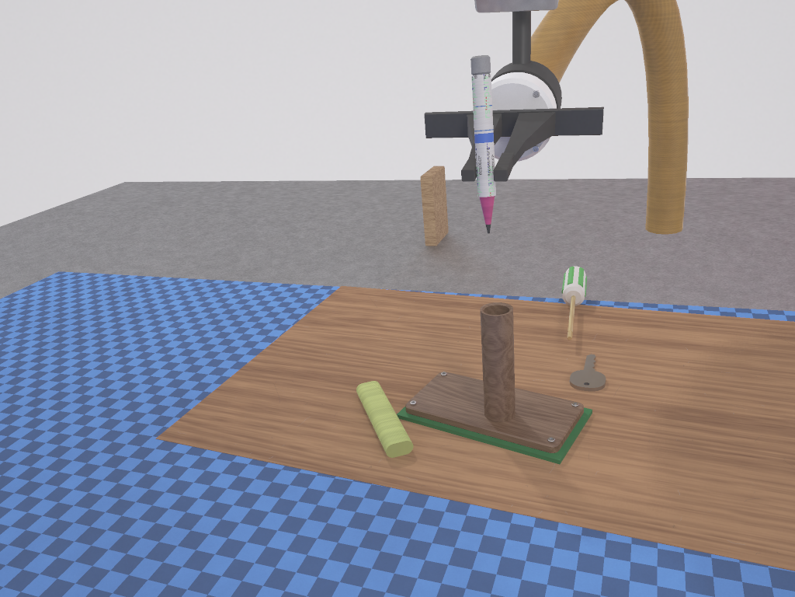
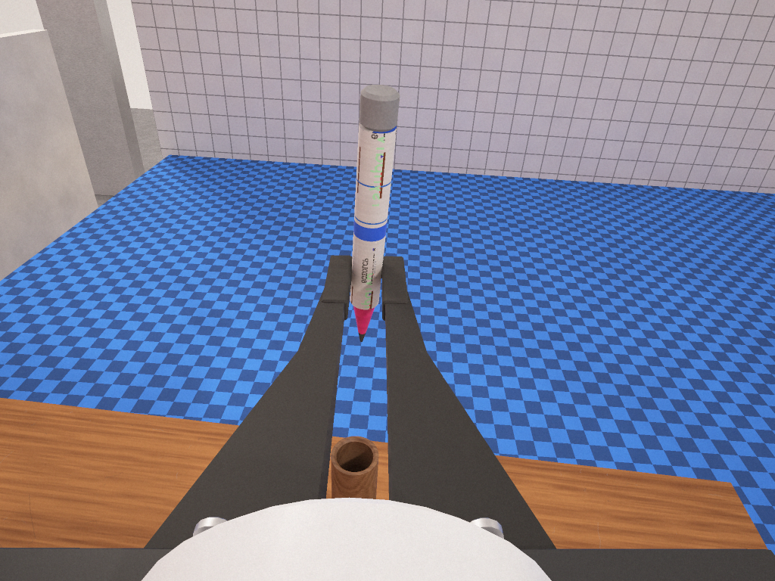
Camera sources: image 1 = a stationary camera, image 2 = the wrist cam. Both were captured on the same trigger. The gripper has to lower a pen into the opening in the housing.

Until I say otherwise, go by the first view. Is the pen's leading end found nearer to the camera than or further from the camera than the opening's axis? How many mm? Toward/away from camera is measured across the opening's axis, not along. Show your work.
The first view: bottom at (488, 233), opening at (496, 308)
The second view: bottom at (361, 341), opening at (354, 454)
Let g be the gap along the axis, d the offset away from the first view's camera, and s the offset to the right in the first view
s ≈ -3.2 mm
In the first view it looks 43.8 mm out along the axis: 0.91 g + 0.41 d = 43.8
In the second view it looks 42.5 mm out along the axis: 0.62 g - 0.77 d - 0.11 s = 42.5
Solving: g = 53.4 mm, d = -11.7 mm
=> Nearer, 11.7 mm
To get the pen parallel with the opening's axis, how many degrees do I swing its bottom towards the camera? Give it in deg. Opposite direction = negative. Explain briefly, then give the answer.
If it were straight, the pen would be seen about 72° from end-on
It's seen about 80° from end-on
Its top leans 80 - 72 = 8° further from the camera, so its bottom points nearer to the camera
=> -8
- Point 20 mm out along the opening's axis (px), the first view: (495, 279)
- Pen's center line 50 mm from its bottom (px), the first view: (484, 145)
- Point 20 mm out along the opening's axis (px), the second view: (355, 422)
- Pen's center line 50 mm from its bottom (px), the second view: (369, 235)
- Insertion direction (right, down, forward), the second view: [-0.05, 0.84, 0.54]
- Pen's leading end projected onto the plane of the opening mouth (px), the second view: (358, 433)
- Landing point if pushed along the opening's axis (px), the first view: (491, 316)
